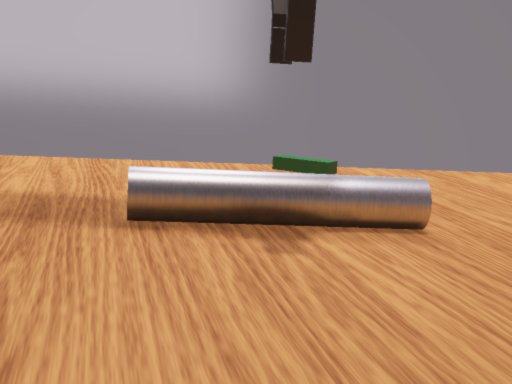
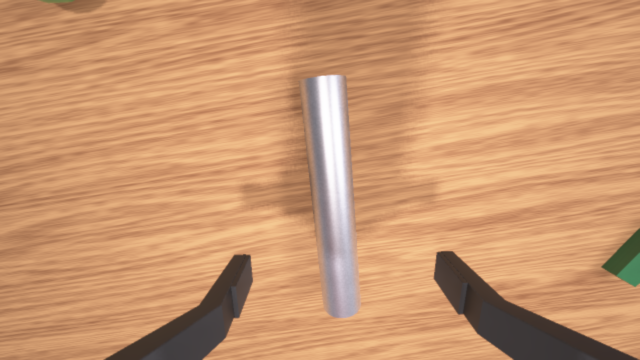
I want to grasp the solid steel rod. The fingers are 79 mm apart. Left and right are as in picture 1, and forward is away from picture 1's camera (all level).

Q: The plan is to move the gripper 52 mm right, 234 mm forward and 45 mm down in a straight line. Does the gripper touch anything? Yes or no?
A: No
